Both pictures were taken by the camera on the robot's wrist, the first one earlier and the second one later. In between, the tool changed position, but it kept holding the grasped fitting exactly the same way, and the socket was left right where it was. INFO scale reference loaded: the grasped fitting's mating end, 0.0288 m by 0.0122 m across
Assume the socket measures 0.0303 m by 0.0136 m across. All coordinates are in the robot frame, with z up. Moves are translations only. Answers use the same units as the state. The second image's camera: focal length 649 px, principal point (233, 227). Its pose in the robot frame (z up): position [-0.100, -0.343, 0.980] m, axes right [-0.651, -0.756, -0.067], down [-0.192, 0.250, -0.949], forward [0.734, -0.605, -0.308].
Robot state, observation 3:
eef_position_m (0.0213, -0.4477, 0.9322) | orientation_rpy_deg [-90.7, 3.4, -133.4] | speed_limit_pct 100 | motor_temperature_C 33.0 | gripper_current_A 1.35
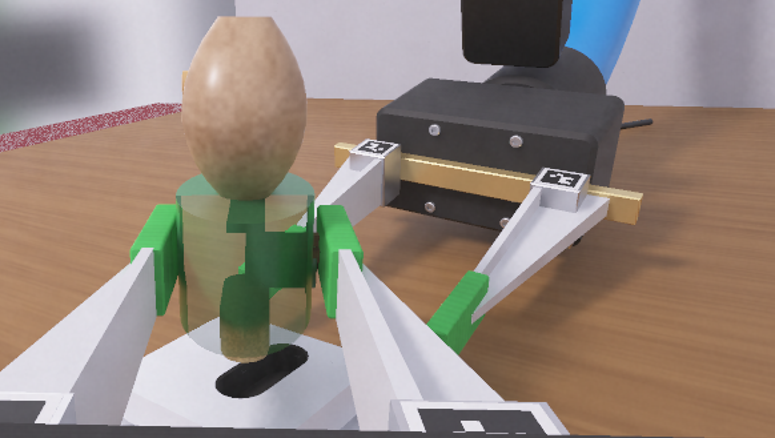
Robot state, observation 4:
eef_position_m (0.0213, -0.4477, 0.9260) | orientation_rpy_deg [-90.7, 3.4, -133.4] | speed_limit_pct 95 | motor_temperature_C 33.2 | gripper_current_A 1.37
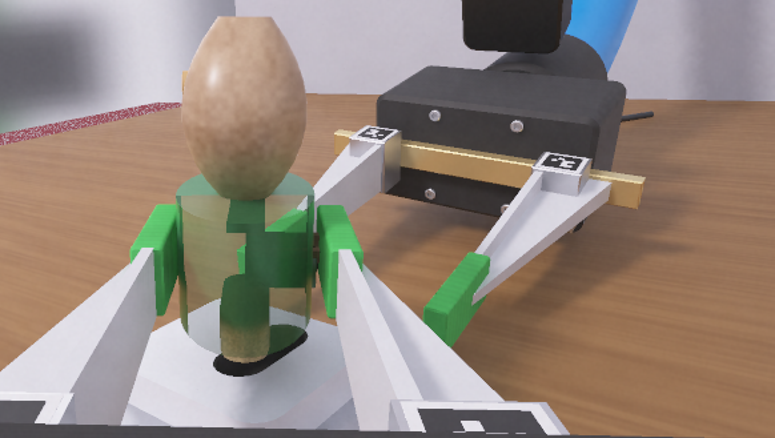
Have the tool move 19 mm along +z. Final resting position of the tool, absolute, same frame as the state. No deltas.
(0.0213, -0.4477, 0.9450)
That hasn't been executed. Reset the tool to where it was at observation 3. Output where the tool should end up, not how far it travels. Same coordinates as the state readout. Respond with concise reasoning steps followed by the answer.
Now at (0.0213, -0.4477, 0.9260)
Move by (0.0000, 0.0000, 0.0062)
x: 0.0213 + 0.0000 = 0.0213
y: -0.4477 + 0.0000 = -0.4477
z: 0.9260 + 0.0062 = 0.9322
Answer: (0.0213, -0.4477, 0.9322)
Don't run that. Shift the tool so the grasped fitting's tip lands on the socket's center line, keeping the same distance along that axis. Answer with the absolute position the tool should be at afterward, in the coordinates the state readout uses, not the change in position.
(0.0214, -0.4531, 0.9260)
